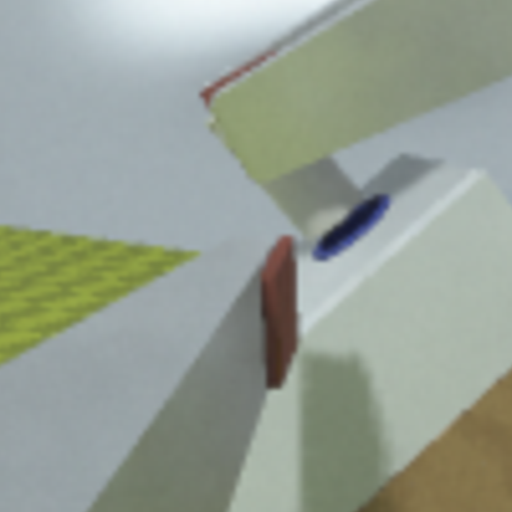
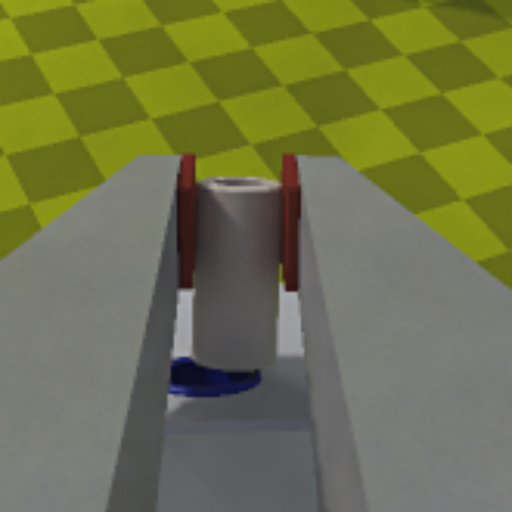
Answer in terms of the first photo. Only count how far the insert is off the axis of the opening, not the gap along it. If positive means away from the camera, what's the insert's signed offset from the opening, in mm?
+4.6 mm
